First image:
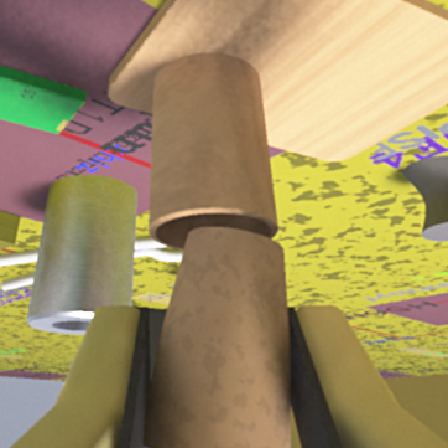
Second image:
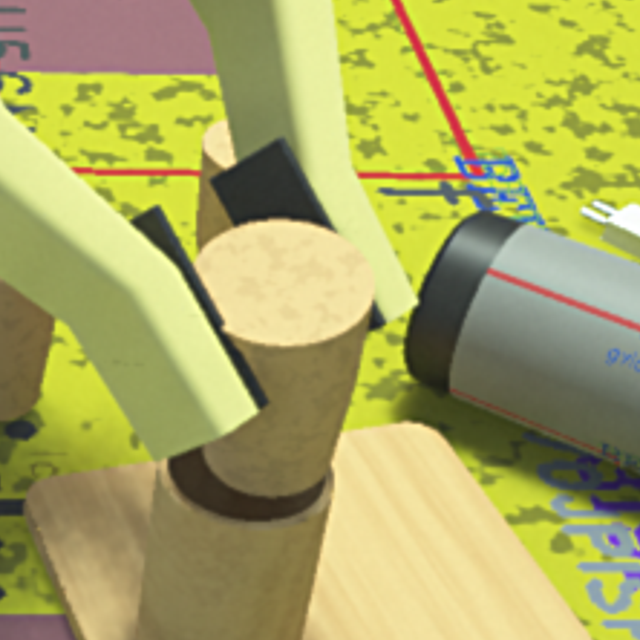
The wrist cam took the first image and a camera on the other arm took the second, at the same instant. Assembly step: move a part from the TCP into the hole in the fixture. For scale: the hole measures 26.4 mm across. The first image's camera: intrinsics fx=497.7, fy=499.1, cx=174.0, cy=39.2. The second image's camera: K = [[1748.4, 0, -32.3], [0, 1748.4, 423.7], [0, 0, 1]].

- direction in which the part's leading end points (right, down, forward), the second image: [0.07, 0.67, 0.74]
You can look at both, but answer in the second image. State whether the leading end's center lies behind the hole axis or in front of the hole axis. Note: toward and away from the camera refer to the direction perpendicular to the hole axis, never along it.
behind
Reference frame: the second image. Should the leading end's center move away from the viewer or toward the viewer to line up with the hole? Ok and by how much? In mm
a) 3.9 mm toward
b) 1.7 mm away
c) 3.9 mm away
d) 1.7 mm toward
a
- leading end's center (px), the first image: [235, 243]
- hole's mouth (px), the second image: [246, 468]
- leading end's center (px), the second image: [268, 447]
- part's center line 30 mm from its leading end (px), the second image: [278, 318]
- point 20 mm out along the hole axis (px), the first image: [217, 335]
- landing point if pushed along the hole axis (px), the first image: [234, 234]
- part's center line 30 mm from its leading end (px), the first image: [218, 407]
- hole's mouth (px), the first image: [213, 233]
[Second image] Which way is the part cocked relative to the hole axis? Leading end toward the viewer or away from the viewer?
away
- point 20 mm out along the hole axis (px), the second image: [262, 372]
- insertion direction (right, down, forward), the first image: [0.01, -0.78, 0.63]
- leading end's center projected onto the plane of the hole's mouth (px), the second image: [266, 456]
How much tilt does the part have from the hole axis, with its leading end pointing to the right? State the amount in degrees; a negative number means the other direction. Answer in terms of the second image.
4
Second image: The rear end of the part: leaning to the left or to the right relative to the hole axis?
left
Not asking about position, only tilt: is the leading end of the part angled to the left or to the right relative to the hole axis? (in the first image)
right
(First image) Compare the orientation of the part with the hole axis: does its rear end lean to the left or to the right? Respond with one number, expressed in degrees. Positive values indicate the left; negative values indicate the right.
10
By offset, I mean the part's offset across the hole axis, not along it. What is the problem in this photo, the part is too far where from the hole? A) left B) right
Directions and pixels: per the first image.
B
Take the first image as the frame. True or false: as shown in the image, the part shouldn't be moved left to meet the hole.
False
